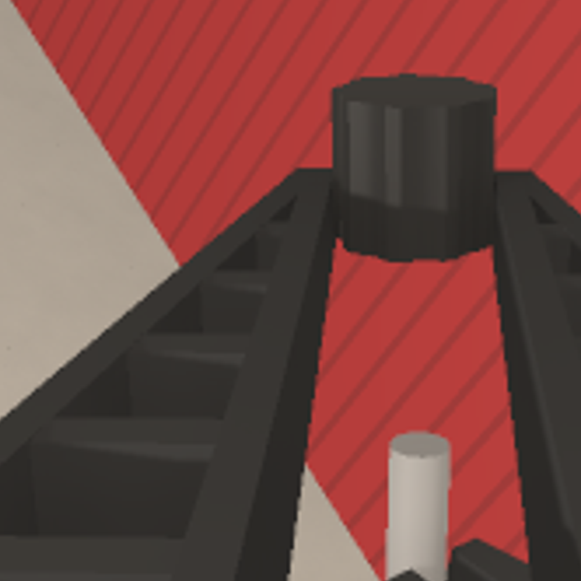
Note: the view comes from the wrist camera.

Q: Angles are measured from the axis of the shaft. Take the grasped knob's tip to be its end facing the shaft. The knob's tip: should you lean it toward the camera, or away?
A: toward

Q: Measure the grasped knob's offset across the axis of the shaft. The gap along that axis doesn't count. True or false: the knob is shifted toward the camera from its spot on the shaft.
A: False

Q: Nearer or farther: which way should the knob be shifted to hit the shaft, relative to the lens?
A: Nearer

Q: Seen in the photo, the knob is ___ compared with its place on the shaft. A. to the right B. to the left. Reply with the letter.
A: B

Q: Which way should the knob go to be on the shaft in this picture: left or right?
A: right

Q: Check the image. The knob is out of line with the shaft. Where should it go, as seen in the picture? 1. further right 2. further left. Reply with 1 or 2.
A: 1
